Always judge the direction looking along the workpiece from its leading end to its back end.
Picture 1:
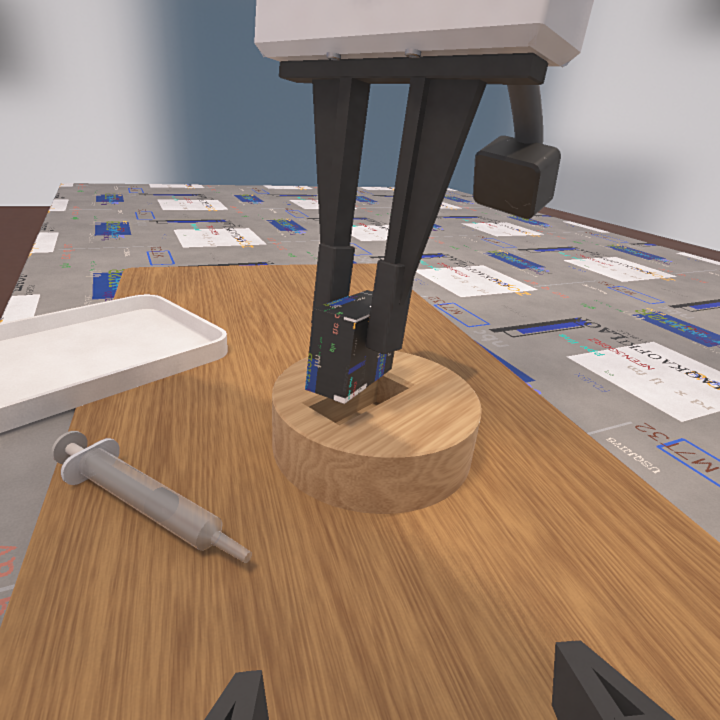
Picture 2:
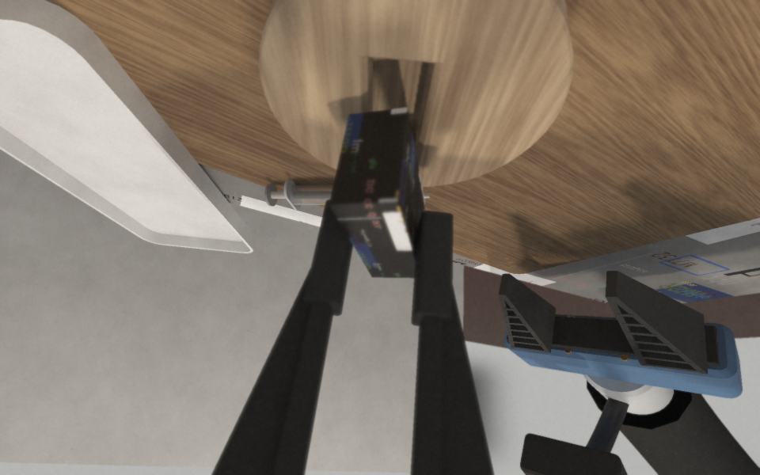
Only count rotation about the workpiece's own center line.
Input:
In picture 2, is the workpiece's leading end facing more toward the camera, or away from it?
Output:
Away

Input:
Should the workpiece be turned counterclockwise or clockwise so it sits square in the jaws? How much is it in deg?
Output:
Counterclockwise, 15°

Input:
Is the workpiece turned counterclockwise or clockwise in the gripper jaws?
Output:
Clockwise
